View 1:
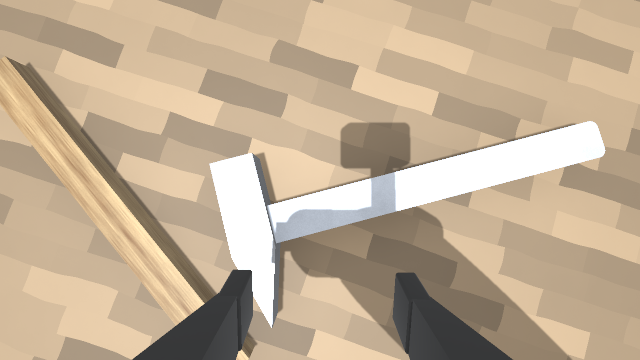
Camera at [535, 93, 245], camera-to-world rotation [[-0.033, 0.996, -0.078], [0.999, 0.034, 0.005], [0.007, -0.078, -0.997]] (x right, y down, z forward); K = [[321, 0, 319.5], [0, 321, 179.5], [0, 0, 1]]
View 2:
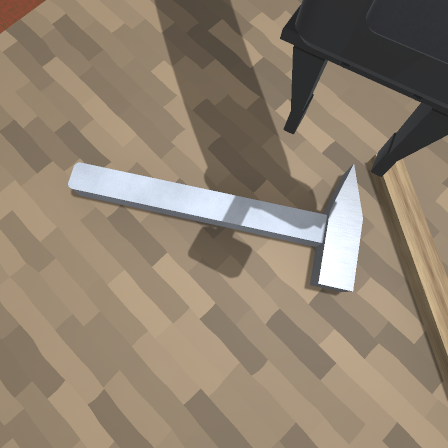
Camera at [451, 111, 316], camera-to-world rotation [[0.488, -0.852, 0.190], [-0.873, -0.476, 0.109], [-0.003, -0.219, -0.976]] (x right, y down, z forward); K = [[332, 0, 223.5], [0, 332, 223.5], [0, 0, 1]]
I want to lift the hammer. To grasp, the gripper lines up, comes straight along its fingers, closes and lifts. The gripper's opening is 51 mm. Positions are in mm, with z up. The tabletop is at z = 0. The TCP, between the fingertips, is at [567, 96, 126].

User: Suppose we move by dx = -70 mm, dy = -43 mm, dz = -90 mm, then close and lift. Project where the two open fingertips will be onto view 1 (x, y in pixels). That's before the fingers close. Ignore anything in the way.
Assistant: [220, 144] and [297, 145]

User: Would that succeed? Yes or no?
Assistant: No

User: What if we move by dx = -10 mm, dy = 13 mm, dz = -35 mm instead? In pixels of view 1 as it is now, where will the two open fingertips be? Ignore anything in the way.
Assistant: [295, 251] and [403, 253]

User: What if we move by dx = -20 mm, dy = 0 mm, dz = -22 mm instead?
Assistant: [265, 232] and [382, 234]
